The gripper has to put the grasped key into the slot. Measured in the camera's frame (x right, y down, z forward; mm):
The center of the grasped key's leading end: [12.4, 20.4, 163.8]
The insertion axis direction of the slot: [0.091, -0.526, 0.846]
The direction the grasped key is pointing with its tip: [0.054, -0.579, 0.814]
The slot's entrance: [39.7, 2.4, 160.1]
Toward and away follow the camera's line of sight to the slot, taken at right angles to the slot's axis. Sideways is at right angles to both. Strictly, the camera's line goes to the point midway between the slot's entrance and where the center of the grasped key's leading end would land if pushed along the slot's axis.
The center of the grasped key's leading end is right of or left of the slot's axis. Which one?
Left
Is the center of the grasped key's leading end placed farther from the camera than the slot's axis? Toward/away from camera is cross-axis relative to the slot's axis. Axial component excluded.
Yes
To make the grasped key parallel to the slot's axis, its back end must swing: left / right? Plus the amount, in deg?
Left, 2°
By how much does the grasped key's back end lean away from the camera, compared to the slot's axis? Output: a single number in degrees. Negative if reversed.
4
